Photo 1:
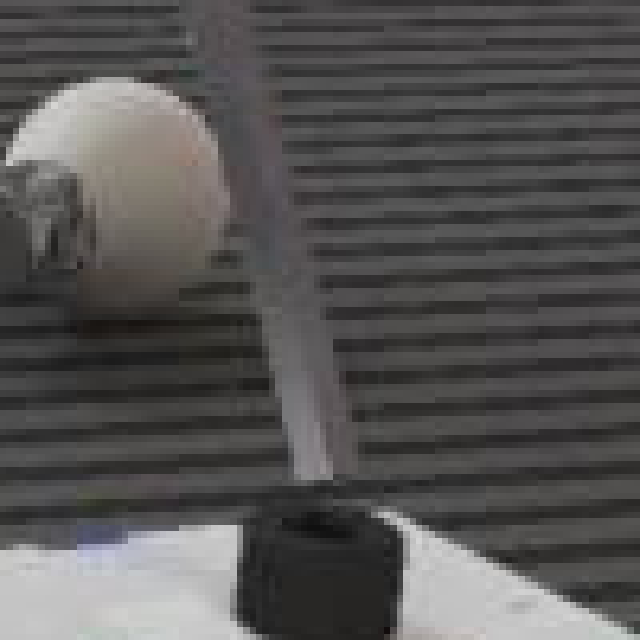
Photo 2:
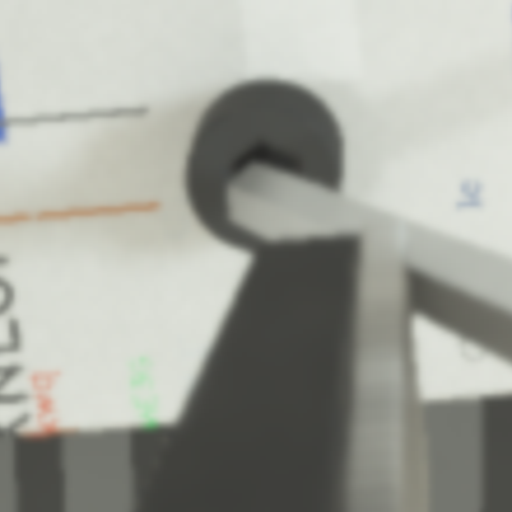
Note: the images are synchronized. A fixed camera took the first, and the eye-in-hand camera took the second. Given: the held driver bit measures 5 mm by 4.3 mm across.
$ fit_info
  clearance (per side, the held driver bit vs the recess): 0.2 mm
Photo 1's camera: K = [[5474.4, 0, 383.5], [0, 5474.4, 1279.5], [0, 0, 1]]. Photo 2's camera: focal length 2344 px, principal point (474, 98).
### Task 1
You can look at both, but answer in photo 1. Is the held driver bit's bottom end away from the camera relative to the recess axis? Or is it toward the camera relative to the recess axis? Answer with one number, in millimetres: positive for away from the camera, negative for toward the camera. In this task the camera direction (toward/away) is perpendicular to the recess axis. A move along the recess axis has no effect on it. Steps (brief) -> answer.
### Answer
Photo 1: tip at (330, 476), recess at (325, 526)
Photo 2: tip at (258, 197), recess at (263, 181)
Let g be the gap along the axis, d the offset away from photo 1's camera, and s the offset to the right in photo 1
s ≈ 0.0 mm
In photo 1 it looks 3.4 mm out along the axis: 0.96 g + 0.29 d = 3.4
In photo 2 it looks -0.1 mm across the axis (right is positive): 0.93 d - 0.36 s = -0.1
Solving: g = 3.6 mm, d = -0.1 mm
Final answer: -0.1
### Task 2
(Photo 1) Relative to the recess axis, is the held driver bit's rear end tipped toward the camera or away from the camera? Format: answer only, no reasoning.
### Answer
away
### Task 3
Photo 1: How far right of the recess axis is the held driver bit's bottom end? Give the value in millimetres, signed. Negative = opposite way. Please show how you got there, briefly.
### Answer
Tip at (330, 476), recess at (325, 526)
Gap along the axis ≈ 3.6 mm
Pushed straight in, it lands at (325, 527)
Its miss has a component of 0.2 px right
Scale that way ≈ 14.56 px/mm
Offset = 0.2 / 14.56 = 0.0 mm
Final answer: 0.0
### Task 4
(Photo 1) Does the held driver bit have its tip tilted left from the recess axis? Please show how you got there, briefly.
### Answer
Tip at (330, 476)
30 mm back along its center line: (224, 42)
If it were straight, that would be at (376, 39)
The difference has a component of 151.5 px left
At about 15.07 px/mm, that's 151.5 / 15.07 = 10.1 mm
Its rear end leans asin(10.1 / 30) = 20° that way, so its tip points right
Final answer: no
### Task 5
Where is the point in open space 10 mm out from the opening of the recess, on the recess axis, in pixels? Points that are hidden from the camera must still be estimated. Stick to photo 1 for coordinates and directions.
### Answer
(339, 385)
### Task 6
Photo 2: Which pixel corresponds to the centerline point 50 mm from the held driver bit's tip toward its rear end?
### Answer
(441, 278)
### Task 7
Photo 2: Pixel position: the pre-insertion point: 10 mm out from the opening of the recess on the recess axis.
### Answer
(254, 228)
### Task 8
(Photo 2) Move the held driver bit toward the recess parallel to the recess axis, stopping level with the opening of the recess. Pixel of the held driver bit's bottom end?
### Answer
(261, 180)
